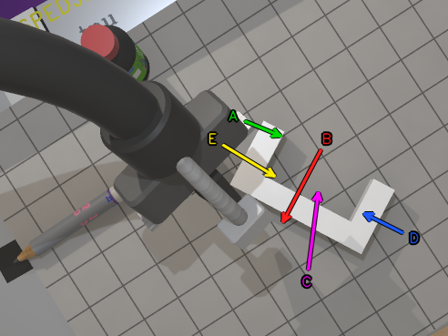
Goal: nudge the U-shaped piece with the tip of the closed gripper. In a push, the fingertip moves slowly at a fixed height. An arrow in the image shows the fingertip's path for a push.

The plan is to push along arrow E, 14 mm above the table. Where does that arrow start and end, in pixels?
From (223, 145) to (274, 175)

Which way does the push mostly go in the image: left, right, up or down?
right

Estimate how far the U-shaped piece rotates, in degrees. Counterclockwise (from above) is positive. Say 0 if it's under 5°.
0
